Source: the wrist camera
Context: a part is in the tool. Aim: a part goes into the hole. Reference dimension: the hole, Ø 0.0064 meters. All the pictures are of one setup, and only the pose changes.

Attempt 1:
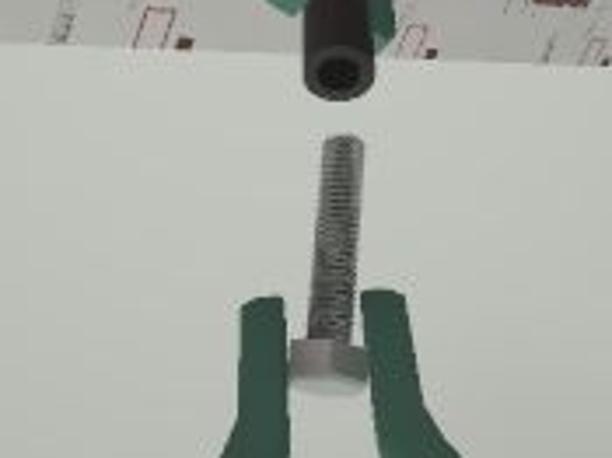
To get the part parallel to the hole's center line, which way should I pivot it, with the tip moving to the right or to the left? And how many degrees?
6° left
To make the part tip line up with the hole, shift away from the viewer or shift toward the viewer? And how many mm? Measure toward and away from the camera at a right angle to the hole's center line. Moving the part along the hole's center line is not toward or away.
3.1 mm toward
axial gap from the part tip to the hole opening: 10.3 mm

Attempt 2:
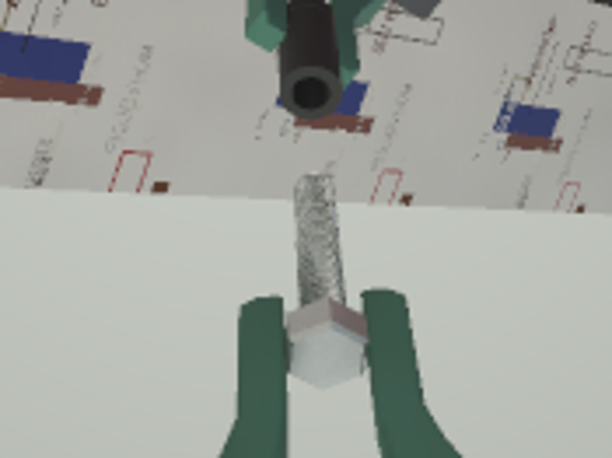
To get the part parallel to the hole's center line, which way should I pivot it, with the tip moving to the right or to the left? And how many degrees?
1° right
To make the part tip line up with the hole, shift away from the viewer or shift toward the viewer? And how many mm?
1.1 mm away
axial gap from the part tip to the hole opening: 25.6 mm

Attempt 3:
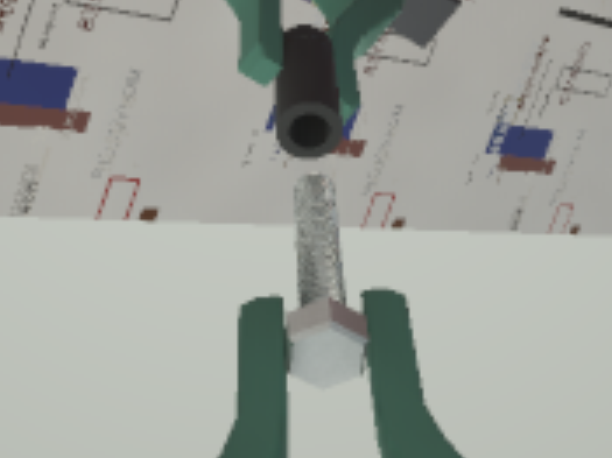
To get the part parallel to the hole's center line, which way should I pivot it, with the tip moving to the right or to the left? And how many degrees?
0°
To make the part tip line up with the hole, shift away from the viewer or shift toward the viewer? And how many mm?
0.0 mm
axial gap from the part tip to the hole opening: 14.0 mm

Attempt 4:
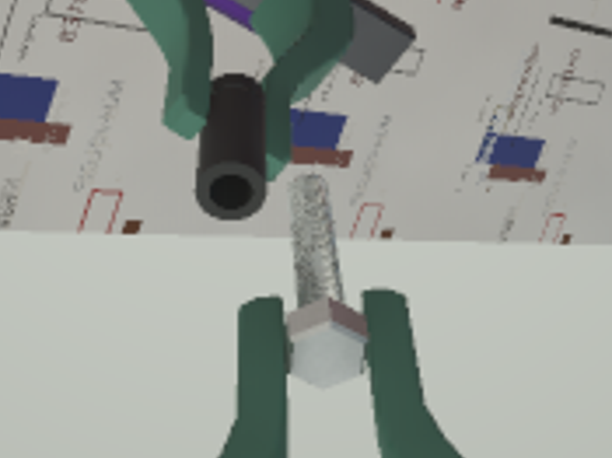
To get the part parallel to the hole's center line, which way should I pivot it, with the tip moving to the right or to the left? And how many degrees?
2° right
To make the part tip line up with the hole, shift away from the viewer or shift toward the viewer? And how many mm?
2.3 mm away
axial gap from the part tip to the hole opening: 2.5 mm

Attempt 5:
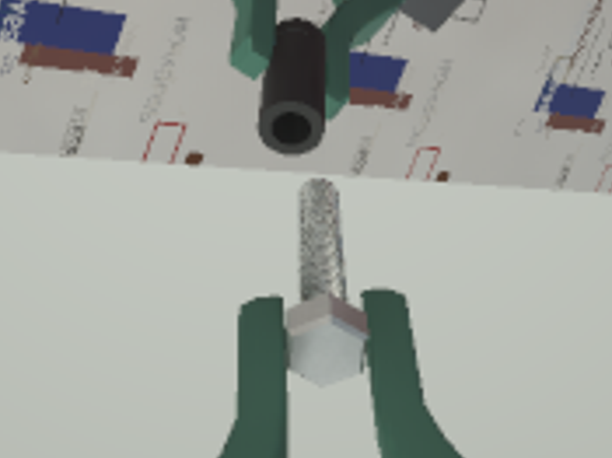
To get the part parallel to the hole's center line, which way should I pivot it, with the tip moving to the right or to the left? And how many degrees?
3° right
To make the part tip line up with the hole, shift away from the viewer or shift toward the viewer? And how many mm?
0.6 mm away
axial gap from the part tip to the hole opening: 15.4 mm

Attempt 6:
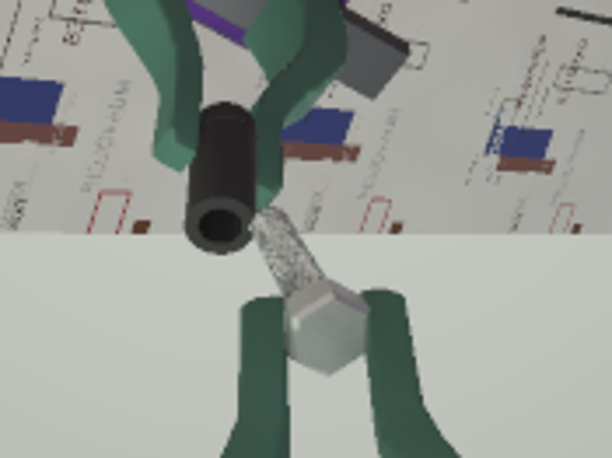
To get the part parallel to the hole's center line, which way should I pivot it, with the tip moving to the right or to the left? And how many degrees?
12° right
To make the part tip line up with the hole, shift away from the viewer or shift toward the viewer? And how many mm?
1.2 mm away
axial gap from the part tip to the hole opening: 1.1 mm
